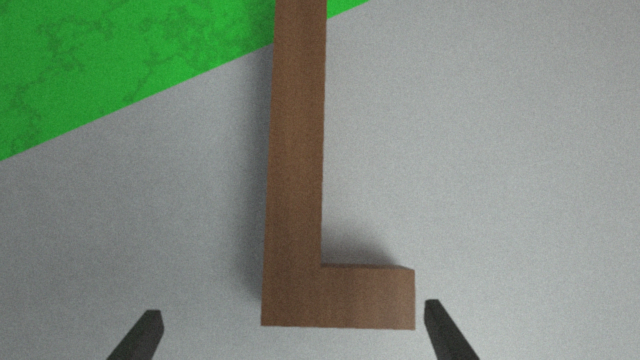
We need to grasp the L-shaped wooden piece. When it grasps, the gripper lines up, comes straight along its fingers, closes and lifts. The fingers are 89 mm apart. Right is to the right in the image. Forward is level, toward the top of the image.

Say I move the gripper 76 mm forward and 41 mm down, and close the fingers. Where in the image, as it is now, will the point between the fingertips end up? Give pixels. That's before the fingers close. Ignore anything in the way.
(301, 130)

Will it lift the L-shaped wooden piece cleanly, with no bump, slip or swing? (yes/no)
yes
